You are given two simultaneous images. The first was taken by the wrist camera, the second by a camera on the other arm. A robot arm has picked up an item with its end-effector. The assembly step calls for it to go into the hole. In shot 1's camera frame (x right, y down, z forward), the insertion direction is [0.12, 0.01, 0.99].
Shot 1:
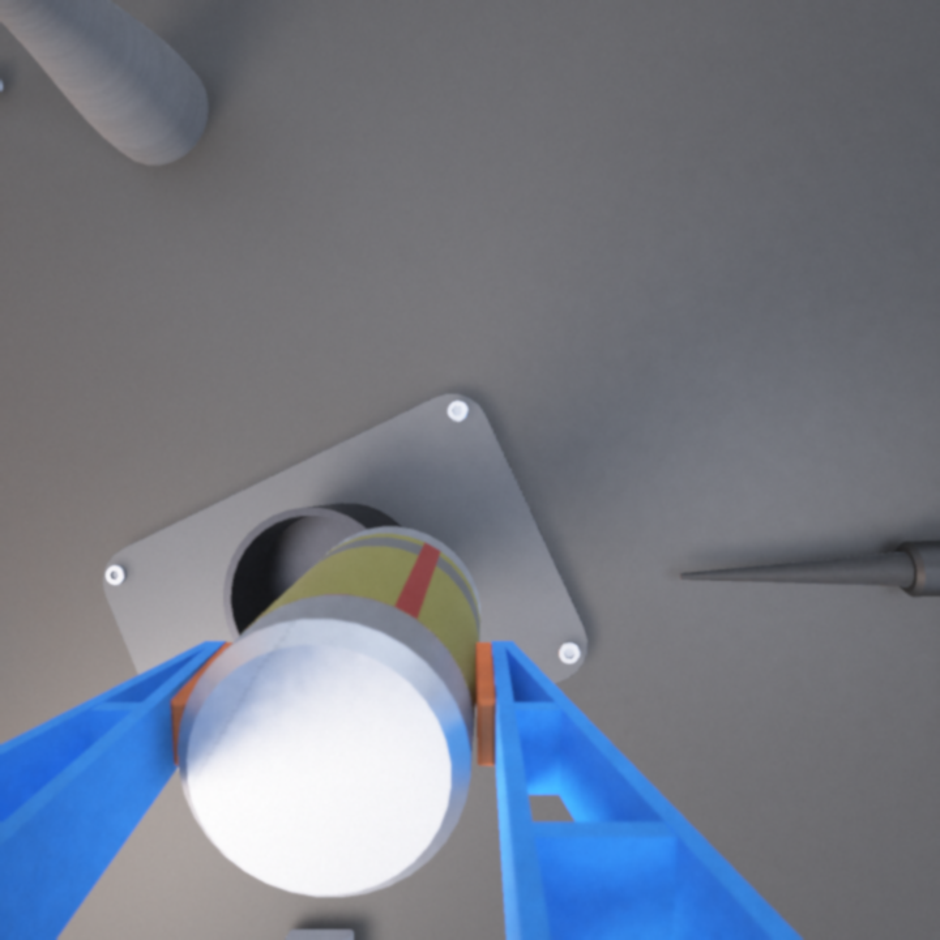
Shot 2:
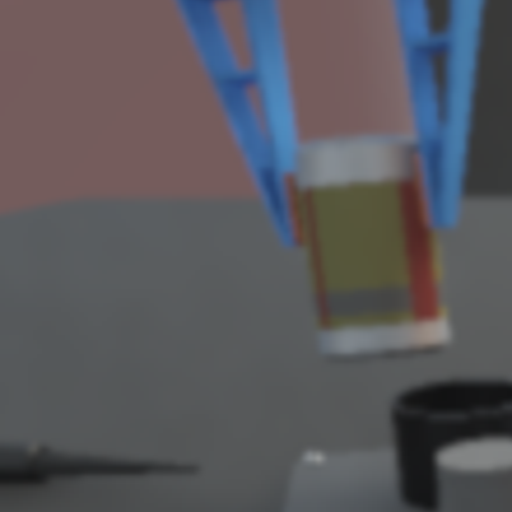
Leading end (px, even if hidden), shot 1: (394, 610)
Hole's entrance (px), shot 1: (309, 598)
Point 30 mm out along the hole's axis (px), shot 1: (237, 634)
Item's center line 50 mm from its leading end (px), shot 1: (319, 768)
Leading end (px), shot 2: (386, 354)
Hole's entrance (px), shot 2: (464, 395)
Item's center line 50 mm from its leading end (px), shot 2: (359, 144)
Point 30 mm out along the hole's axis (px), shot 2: (454, 273)
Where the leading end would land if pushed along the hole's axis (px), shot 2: (390, 393)
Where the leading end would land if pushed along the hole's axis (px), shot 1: (406, 599)

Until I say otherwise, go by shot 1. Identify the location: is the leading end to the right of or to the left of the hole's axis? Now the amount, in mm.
Right, 19.8 mm

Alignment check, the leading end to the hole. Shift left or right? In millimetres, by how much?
Left, 19.8 mm

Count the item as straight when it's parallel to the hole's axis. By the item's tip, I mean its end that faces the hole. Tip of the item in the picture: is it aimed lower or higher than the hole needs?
higher

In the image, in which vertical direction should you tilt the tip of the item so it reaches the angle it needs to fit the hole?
Down

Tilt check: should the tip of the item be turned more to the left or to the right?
right
